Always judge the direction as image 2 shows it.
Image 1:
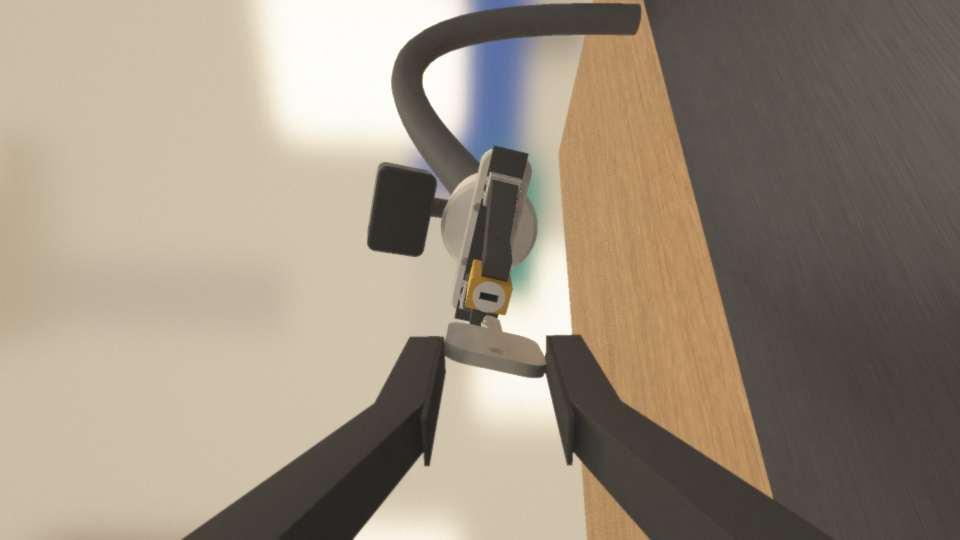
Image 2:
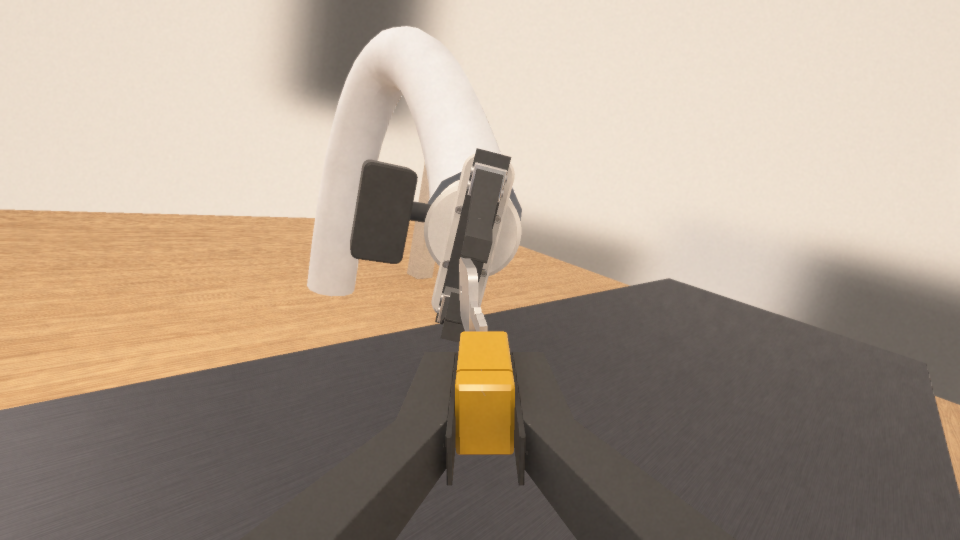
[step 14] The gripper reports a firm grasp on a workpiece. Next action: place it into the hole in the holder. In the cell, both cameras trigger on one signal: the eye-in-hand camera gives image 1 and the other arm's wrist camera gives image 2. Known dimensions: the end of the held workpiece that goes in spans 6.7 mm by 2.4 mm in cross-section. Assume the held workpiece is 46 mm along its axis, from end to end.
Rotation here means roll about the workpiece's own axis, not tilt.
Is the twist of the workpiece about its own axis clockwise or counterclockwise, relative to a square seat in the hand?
counterclockwise
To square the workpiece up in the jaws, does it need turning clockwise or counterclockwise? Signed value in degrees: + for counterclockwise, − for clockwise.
-14.2
